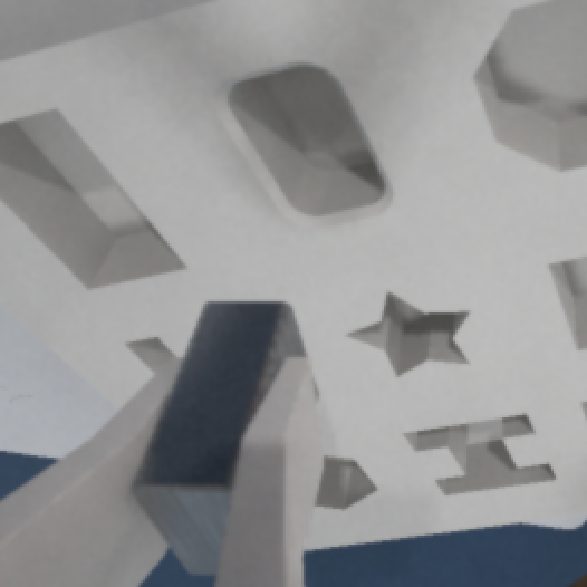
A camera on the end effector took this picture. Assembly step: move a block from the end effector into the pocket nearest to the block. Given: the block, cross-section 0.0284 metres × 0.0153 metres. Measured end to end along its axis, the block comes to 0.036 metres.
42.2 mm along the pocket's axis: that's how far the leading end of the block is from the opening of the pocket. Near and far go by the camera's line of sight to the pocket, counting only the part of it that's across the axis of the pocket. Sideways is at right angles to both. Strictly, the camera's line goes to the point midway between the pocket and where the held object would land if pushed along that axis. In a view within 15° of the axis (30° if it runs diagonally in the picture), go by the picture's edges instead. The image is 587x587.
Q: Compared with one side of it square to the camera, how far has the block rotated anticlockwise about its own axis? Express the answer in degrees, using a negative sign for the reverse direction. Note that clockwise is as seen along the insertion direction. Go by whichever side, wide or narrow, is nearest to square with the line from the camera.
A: 23
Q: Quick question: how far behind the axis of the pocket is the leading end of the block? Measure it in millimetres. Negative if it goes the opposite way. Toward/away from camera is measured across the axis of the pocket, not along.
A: 14
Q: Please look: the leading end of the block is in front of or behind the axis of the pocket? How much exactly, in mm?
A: behind, 14 mm
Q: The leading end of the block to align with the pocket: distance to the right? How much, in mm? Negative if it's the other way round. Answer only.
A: -4
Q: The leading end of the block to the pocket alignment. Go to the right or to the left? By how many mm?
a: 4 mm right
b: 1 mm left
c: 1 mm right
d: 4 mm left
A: d
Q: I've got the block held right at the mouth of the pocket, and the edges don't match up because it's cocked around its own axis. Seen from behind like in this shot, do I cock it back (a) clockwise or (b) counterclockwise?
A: b
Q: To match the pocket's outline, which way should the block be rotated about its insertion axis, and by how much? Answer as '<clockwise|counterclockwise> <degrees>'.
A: counterclockwise 15
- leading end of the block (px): (265, 351)
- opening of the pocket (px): (308, 152)
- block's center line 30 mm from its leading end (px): (220, 499)
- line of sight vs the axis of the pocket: 38°
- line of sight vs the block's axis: 53°
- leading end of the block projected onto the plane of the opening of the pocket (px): (310, 205)
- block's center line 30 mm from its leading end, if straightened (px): (220, 499)
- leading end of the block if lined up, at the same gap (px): (260, 297)
